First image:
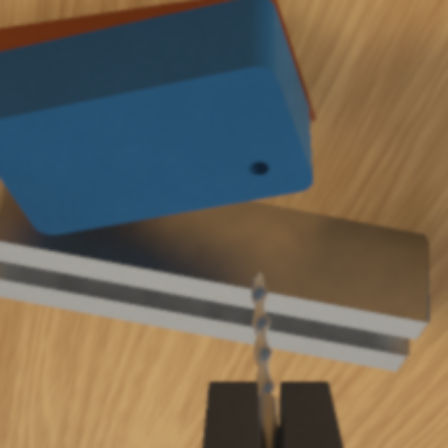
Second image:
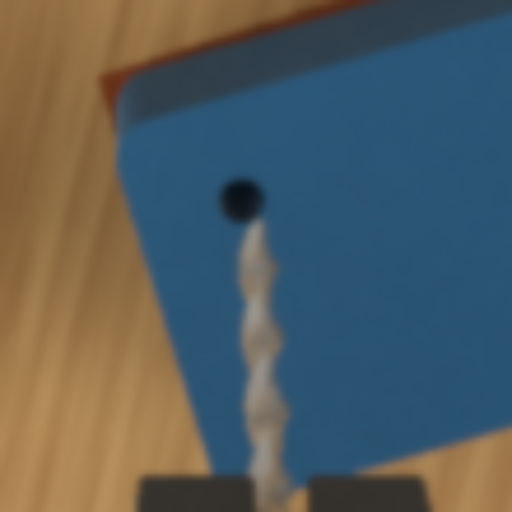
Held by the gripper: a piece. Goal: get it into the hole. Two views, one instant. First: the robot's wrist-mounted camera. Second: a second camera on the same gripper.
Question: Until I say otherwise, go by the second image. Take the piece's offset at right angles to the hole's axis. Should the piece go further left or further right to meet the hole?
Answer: left
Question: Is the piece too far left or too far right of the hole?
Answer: right
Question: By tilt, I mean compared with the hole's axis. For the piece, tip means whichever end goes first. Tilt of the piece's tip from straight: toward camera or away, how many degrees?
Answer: Toward, 19°
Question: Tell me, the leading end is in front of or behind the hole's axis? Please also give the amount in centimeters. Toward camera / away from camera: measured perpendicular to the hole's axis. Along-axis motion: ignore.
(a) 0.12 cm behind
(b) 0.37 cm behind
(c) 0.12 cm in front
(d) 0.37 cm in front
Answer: d
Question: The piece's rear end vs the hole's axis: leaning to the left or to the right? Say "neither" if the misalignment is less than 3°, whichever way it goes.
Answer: Left
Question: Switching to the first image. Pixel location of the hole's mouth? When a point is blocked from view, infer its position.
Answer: (258, 168)
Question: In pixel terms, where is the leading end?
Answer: (259, 279)
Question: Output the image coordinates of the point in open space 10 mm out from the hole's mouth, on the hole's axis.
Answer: (259, 209)
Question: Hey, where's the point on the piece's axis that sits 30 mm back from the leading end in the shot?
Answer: (265, 397)
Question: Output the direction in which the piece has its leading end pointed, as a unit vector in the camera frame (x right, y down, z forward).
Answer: [0.00, -0.46, 0.89]
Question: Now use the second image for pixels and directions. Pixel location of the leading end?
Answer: (257, 236)
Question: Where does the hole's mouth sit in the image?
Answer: (241, 200)
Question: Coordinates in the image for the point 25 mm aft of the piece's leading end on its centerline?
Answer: (271, 462)
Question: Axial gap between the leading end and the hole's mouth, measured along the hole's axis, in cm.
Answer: 2.29 cm
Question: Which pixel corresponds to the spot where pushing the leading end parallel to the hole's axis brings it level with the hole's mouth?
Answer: (243, 157)
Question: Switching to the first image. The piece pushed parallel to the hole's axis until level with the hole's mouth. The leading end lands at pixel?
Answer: (257, 181)
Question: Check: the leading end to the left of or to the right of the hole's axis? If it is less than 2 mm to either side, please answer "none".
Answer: none
